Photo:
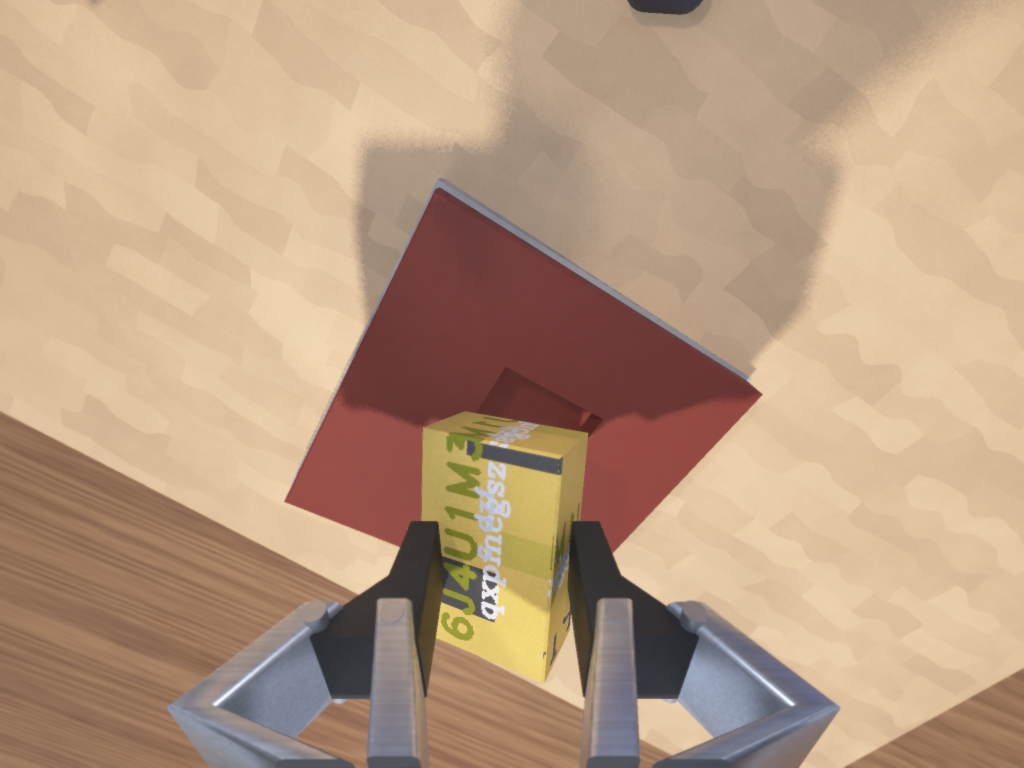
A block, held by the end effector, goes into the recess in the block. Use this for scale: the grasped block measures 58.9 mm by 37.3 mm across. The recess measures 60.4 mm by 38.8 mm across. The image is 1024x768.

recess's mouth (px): (508, 459)
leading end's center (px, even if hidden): (517, 518)
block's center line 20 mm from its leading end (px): (485, 550)
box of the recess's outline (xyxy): [421, 366, 603, 534]
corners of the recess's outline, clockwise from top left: (505, 366), (603, 419), (511, 534), (421, 496)
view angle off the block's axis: 35°
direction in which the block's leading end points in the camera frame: [0.42, -0.15, 0.89]
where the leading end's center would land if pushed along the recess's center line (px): (513, 457)
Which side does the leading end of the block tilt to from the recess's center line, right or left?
right
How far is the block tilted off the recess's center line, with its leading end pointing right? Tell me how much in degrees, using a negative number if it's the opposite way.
26
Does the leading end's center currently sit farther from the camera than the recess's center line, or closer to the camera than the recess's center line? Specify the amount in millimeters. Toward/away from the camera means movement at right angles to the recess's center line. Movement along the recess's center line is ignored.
closer, 0.9 mm
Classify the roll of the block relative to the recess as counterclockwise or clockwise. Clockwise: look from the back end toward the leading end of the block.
counterclockwise
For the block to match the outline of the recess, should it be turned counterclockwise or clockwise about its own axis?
clockwise
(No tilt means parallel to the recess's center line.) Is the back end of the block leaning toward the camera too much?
Yes
